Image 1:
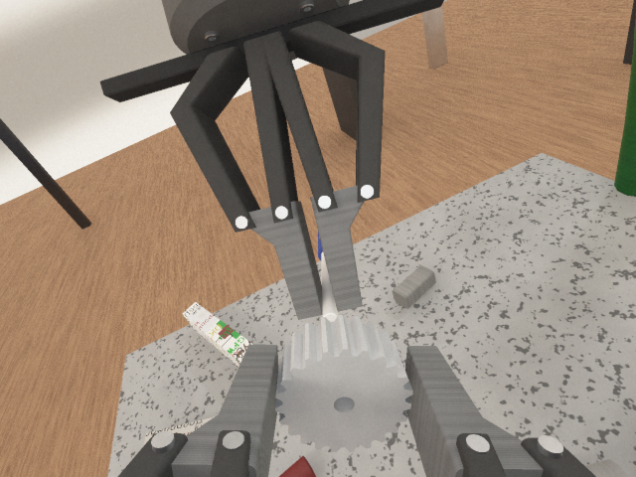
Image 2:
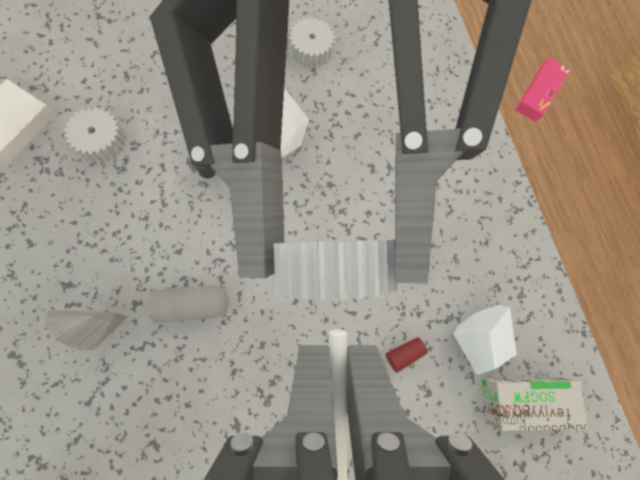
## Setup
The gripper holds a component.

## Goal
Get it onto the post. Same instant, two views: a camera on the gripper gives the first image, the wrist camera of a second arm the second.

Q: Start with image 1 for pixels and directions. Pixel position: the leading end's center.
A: [339, 365]

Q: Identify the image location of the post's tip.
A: [330, 320]

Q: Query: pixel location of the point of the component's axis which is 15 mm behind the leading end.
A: [343, 400]

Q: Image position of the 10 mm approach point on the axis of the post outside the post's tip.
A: [331, 337]

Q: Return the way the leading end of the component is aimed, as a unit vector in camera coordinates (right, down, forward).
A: [-0.02, -0.40, 0.92]

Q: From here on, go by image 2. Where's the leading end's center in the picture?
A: [335, 290]

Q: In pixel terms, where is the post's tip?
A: [338, 331]

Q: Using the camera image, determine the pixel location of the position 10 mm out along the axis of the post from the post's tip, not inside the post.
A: [338, 299]

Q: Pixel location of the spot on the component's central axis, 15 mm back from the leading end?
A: [334, 246]

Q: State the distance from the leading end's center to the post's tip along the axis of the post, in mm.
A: 11.5 mm

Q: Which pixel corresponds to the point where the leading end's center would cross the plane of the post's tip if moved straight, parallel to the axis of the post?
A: [335, 323]

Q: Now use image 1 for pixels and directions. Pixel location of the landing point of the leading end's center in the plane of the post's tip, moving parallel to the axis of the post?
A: [337, 344]

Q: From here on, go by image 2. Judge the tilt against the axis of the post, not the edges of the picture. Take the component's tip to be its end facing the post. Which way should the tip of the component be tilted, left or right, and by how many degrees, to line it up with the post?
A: Left, 2 degrees

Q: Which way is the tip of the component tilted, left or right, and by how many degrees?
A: Right, 2 degrees

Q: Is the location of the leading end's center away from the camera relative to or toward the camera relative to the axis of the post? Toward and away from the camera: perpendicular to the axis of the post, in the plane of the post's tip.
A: away

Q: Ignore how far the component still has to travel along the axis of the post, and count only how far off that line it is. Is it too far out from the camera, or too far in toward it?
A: Too far out from the camera, 11.0 mm.
